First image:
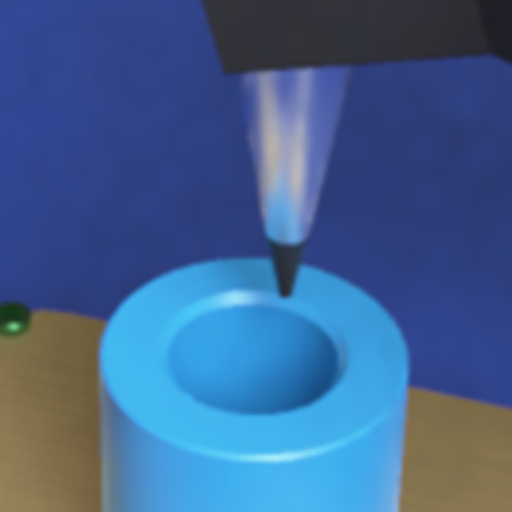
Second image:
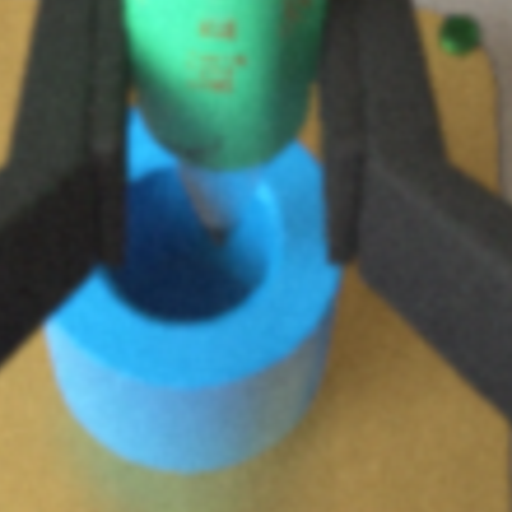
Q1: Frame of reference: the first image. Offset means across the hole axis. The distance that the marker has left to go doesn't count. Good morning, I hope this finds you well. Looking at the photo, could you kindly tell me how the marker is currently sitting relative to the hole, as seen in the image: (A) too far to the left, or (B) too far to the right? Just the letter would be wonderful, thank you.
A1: B
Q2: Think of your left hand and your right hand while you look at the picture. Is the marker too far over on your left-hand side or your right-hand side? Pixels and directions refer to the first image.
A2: It's too far over on the right-hand side.
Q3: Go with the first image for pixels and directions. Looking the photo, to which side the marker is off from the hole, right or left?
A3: Right
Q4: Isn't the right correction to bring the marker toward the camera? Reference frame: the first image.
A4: Yes
